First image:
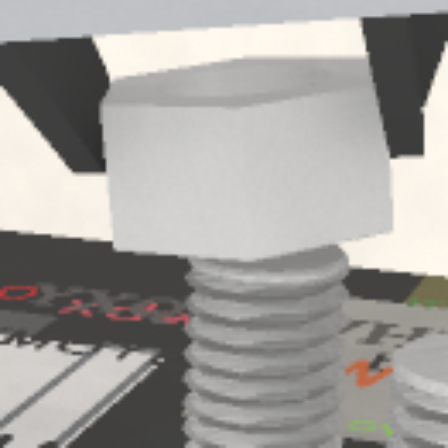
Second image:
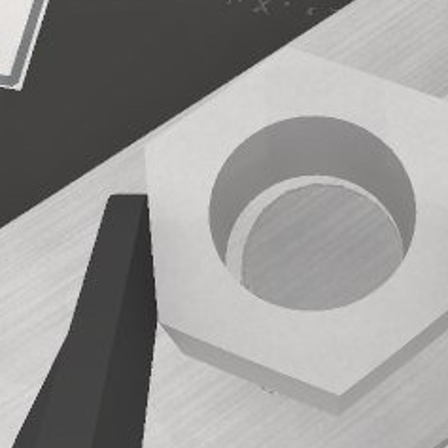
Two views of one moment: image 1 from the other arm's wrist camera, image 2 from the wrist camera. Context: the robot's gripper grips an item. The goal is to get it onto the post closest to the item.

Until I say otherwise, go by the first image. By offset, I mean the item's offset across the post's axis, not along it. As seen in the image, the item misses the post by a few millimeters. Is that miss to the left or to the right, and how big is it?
To the left, 2.0 mm

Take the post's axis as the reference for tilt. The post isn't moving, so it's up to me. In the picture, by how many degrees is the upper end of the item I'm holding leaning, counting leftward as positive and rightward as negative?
5.6°

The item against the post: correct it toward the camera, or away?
away
